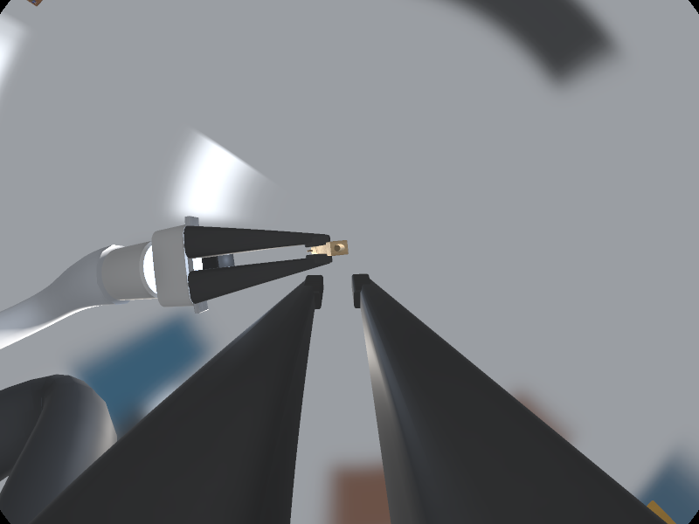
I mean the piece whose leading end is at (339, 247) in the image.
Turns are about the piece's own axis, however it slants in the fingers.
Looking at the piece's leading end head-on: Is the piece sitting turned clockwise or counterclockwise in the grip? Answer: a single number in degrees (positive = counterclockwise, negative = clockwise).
0
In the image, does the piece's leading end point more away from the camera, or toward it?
Toward
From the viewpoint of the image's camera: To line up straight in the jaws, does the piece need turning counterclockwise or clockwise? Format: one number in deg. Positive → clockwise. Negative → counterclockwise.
0
